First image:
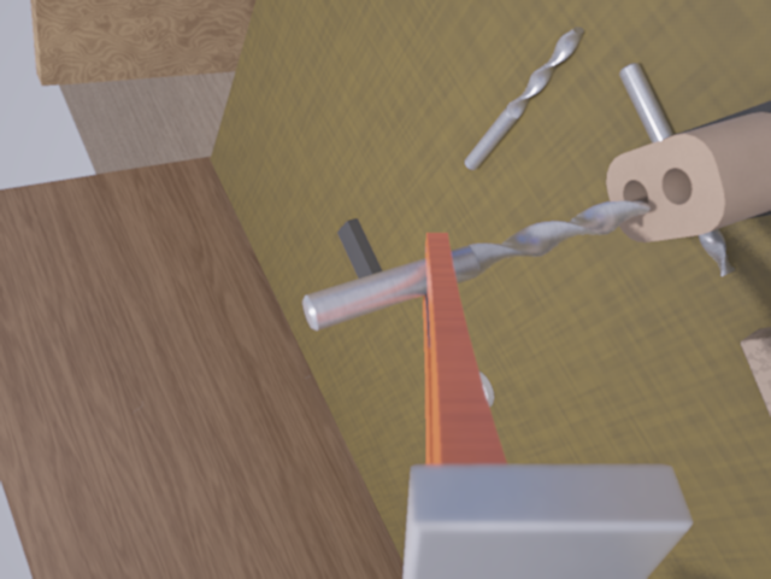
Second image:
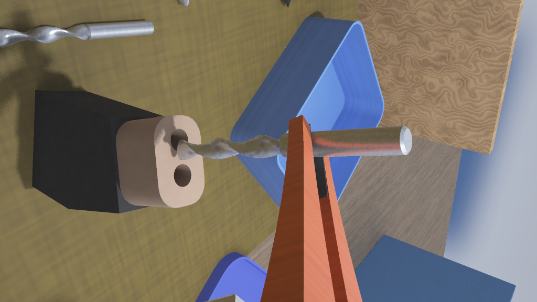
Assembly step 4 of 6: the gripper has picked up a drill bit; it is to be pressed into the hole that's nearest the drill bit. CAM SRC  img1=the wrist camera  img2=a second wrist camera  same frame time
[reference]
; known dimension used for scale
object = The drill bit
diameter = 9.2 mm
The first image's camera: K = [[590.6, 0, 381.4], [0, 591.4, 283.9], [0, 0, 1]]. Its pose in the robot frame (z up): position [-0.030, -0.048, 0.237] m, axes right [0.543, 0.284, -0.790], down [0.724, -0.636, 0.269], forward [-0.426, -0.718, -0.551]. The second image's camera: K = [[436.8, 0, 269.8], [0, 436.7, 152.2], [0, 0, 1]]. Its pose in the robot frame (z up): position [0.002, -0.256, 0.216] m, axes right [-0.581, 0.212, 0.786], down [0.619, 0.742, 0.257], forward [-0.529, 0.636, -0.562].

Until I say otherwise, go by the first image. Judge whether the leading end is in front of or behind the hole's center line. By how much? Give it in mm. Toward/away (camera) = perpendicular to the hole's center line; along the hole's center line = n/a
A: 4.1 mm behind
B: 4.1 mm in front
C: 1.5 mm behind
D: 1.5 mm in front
B

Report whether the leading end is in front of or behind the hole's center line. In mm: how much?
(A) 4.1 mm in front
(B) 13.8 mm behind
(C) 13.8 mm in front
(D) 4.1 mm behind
A

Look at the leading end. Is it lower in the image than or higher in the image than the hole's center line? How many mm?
lower, 3.5 mm

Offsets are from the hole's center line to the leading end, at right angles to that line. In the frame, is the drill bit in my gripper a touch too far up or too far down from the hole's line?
down

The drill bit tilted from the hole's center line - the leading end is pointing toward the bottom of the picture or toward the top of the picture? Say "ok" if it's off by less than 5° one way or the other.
ok
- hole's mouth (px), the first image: (635, 196)
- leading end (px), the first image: (638, 208)
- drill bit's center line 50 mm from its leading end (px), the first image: (495, 253)
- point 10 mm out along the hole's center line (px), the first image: (609, 204)
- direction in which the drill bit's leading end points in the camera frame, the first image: [0.91, -0.29, 0.29]
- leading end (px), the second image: (180, 149)
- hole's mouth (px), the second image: (179, 140)
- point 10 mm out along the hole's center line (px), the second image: (194, 139)
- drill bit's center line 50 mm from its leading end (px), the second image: (268, 146)
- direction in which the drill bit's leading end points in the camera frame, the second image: [-0.80, 0.02, 0.60]
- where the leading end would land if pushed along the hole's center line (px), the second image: (174, 150)
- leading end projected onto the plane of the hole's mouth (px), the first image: (648, 204)
